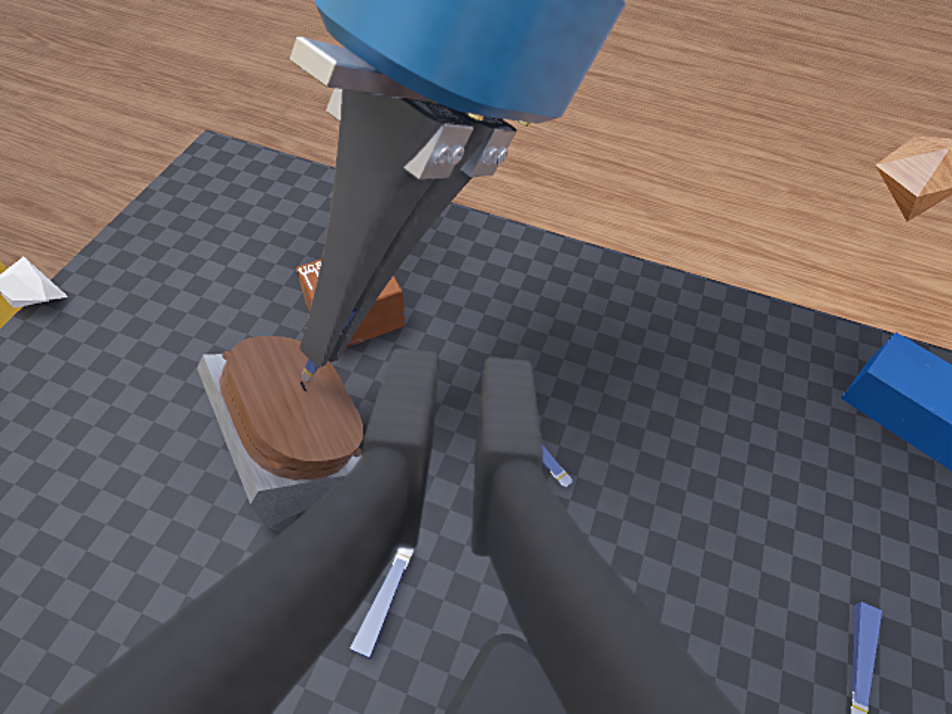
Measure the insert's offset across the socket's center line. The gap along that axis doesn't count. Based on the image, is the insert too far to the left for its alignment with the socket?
Yes
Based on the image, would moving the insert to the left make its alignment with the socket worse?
Yes
